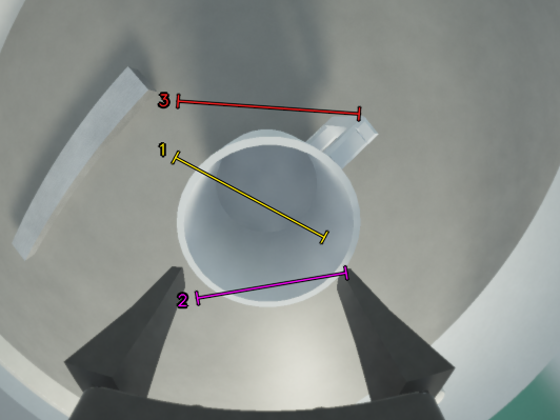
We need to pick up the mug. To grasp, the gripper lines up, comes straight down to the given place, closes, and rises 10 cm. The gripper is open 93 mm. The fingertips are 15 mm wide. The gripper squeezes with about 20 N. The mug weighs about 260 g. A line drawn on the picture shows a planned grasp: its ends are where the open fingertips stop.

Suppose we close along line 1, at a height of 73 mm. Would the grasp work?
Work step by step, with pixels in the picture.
Open fingertips: [175, 157] and [324, 237]
Way in: a finger hits the mug at [347, 251].
Answer: No.
